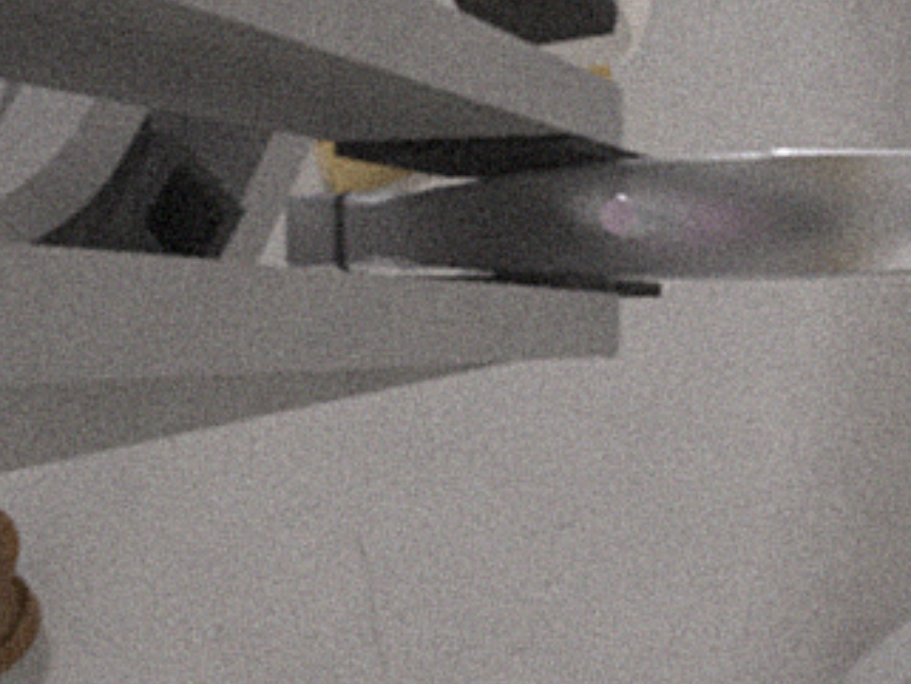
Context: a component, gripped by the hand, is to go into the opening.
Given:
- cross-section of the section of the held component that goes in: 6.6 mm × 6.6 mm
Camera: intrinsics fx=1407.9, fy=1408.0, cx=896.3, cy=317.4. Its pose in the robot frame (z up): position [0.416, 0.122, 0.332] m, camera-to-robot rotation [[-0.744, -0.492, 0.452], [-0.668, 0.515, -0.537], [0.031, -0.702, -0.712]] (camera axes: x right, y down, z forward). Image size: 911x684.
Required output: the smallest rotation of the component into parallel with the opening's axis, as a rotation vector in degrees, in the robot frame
[0, 0, -1]
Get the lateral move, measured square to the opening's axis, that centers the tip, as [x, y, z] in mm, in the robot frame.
[0.3, 0.5, 2.1]
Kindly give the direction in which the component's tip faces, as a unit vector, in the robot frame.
[0.84, 0.49, -0.24]
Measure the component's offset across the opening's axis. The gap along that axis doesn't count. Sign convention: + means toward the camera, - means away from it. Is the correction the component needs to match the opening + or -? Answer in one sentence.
The correction is +.
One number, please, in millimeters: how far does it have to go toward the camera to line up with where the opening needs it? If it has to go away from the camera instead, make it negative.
+1.6 mm
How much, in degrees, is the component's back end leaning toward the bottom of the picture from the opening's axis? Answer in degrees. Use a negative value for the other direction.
-1
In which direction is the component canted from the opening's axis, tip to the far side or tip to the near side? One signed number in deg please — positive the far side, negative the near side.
0
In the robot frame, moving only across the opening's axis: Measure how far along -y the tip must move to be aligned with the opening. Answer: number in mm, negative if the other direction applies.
-0.5
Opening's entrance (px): (187, 219)
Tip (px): (310, 234)
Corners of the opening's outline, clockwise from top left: (179, 159), (230, 213), (194, 277), (140, 225)
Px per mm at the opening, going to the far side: 8.8
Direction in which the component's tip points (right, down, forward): [-0.96, 0.01, 0.28]
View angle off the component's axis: 51°
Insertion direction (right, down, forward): [-0.96, -0.01, 0.29]
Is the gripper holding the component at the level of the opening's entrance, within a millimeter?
No
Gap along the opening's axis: 11.5 mm
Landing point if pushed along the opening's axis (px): (201, 235)
